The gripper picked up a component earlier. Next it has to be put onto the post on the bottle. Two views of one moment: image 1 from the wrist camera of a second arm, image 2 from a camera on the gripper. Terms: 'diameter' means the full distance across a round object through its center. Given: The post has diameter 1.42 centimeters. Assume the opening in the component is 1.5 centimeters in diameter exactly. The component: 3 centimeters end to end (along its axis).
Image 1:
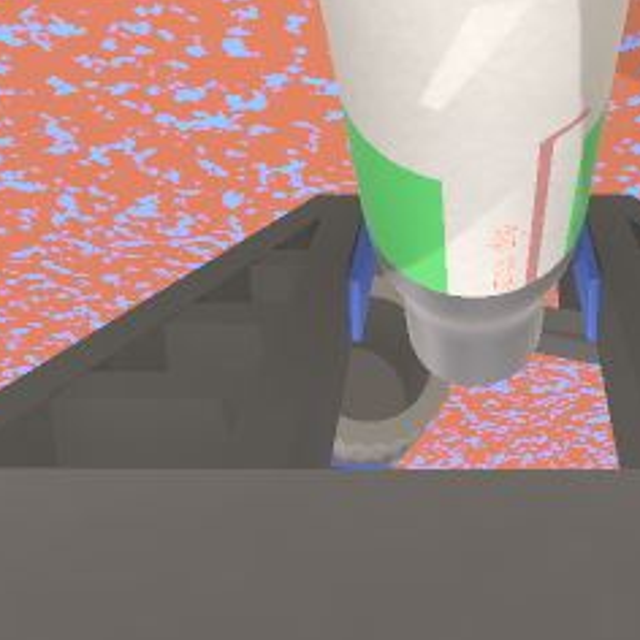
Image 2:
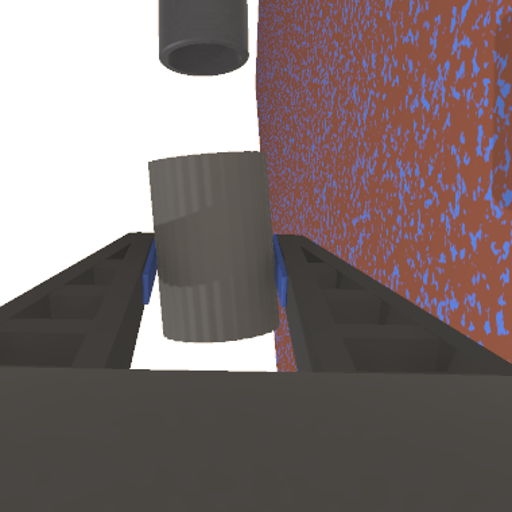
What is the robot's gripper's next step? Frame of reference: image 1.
Swing the component's back end 9.5° right and 5.2° towards the camera, pivoting on its leading end. Shift the component 12.2 mm right and 1.9 mm towards the camera. Then guide it straight on.
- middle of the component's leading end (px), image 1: x=368, y=357
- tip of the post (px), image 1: x=474, y=323
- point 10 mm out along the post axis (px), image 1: x=474, y=351
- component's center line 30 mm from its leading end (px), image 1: x=348, y=407
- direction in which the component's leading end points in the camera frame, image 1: [0.18, -0.34, -0.92]
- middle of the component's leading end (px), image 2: x=206, y=158
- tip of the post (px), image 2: x=203, y=59
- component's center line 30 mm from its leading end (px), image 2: x=221, y=327
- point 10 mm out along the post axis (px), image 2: x=205, y=120
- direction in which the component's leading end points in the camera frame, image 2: [-0.08, -1.00, -0.04]
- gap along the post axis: 12.8 mm
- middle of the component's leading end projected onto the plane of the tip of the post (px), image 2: x=205, y=88
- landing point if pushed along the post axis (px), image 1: x=359, y=322
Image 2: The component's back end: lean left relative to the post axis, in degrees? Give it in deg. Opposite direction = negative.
-3.9
